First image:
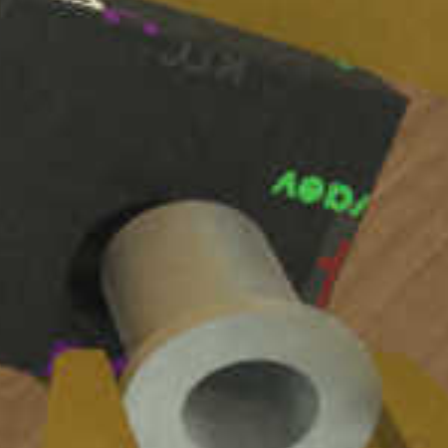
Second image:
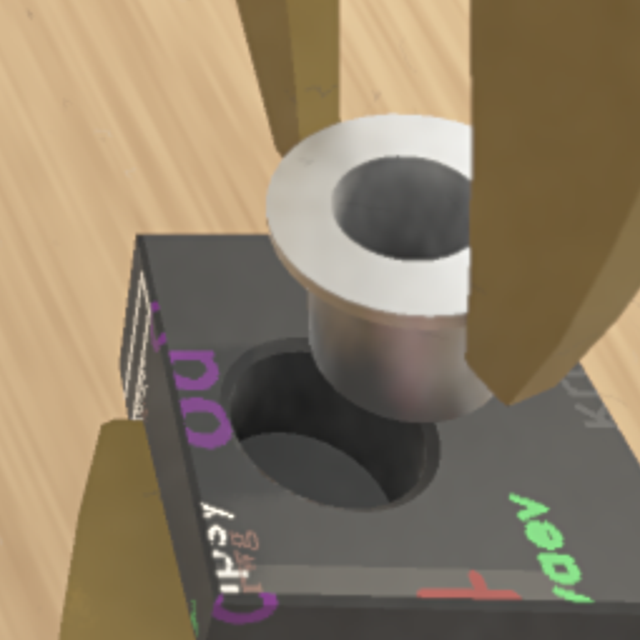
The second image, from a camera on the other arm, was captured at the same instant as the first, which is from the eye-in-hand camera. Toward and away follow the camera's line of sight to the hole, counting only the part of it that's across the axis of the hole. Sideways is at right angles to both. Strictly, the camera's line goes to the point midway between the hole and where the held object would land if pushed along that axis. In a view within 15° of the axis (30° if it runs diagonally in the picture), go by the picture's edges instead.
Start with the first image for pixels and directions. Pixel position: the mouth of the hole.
(155, 285)
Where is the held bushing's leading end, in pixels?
(184, 267)
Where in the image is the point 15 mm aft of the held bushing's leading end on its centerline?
(227, 362)
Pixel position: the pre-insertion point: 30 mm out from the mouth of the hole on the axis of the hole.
(246, 426)
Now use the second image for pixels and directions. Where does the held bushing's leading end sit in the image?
(405, 343)
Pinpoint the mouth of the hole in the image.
(327, 418)
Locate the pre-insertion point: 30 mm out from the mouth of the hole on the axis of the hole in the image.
(385, 218)
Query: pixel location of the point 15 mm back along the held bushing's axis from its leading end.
(406, 251)
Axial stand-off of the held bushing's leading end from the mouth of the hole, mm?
9.8 mm
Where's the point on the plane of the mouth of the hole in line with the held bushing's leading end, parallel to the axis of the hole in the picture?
(385, 403)
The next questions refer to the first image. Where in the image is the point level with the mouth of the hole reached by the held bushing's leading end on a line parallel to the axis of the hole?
(158, 230)
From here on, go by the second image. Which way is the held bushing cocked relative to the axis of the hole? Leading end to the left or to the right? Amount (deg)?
Right, 10 degrees
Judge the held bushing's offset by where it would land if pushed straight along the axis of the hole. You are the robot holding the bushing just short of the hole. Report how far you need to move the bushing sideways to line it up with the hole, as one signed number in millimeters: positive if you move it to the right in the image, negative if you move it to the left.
-5.1 mm
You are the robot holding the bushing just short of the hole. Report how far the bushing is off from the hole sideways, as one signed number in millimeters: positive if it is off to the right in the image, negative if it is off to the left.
+5.1 mm
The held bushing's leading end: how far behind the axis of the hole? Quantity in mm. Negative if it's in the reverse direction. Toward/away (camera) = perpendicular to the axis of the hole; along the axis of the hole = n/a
5.3
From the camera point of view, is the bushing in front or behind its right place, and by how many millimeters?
Behind, 5.3 mm
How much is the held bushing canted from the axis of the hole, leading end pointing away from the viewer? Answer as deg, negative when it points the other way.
10
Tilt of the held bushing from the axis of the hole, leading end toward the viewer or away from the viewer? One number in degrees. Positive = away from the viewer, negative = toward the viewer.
10
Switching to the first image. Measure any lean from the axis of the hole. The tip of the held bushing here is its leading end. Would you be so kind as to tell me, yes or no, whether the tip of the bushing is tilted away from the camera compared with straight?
No
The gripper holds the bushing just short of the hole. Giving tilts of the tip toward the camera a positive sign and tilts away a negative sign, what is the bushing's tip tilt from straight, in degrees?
+11°
